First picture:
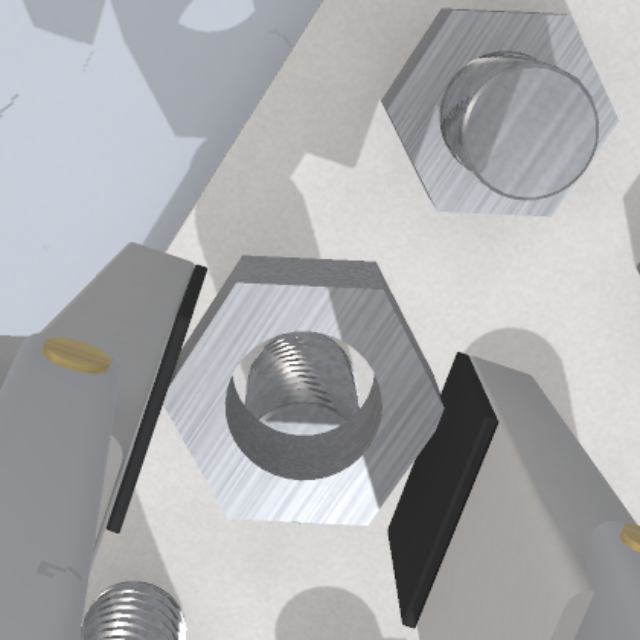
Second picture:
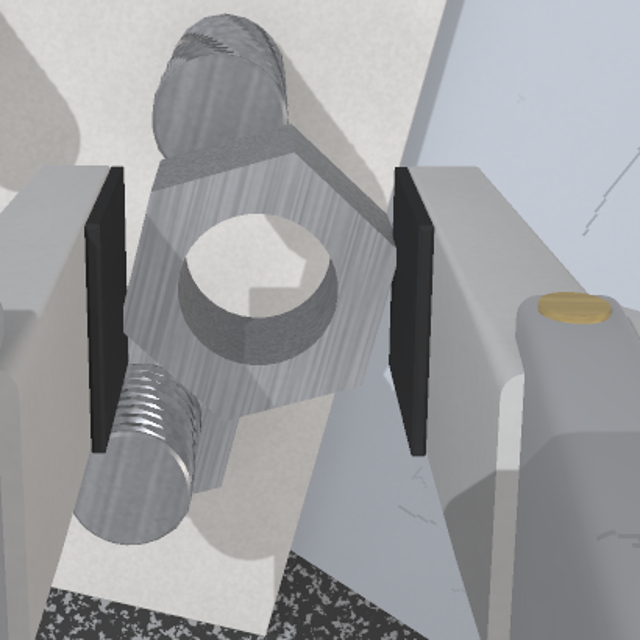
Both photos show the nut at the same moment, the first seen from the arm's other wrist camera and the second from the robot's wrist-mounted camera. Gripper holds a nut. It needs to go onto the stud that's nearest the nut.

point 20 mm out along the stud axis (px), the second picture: (213, 165)
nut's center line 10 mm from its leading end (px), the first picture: (303, 395)
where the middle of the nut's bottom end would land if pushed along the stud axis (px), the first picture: (303, 354)
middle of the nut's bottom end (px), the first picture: (303, 368)
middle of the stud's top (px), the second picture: (219, 121)
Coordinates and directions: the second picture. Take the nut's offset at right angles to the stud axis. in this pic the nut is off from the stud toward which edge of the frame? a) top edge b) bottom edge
b
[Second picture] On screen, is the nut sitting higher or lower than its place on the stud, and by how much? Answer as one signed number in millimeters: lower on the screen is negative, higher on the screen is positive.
-13.3 mm
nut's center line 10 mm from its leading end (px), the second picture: (257, 278)
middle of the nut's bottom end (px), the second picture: (258, 249)
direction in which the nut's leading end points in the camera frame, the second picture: [0.03, -0.24, 0.97]
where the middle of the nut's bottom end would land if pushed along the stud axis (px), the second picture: (258, 234)
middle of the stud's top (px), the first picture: (301, 465)
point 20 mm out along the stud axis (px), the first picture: (302, 536)
